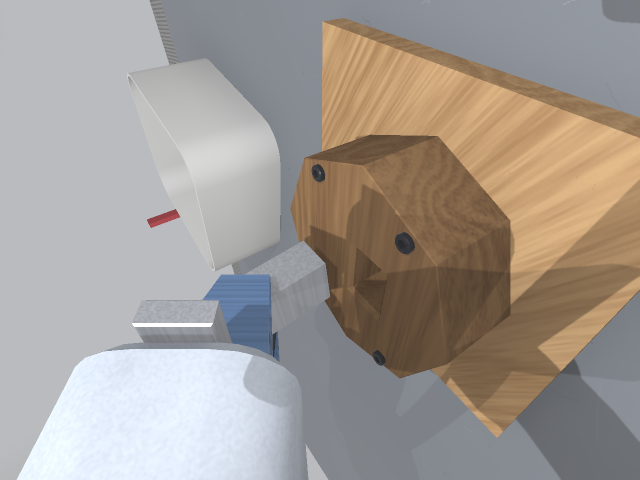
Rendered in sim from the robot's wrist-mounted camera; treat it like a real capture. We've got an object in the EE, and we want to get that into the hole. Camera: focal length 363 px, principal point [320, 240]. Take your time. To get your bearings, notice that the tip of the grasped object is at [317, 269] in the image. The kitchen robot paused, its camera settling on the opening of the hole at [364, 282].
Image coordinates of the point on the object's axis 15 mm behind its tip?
[286, 288]

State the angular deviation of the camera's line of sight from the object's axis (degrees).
73.8

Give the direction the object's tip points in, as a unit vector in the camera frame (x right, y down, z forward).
[0.82, -0.48, 0.32]

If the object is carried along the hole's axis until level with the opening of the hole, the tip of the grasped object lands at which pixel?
[335, 260]

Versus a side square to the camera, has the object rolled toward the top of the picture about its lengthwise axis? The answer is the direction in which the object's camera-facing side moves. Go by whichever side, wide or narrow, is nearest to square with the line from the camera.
Yes

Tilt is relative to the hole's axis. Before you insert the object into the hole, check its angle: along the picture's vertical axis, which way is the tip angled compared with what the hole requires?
Up

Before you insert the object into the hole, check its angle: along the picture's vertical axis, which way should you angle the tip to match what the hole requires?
Down

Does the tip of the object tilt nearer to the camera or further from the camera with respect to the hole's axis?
Nearer

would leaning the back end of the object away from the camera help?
no

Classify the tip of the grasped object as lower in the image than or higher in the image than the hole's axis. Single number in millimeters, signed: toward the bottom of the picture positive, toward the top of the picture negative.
-13.6

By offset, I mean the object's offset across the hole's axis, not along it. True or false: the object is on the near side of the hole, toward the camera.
False

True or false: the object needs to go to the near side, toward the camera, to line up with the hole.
True

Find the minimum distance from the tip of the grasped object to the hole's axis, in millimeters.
19.4
